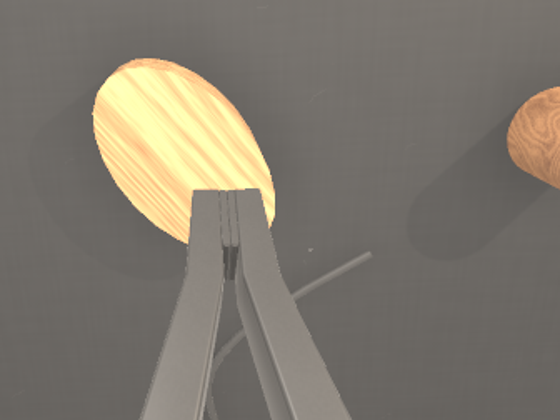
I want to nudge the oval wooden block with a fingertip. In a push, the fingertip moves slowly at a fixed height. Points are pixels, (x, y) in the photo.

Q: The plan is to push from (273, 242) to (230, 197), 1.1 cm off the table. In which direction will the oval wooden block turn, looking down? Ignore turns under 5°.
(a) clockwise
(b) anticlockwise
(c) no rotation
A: c
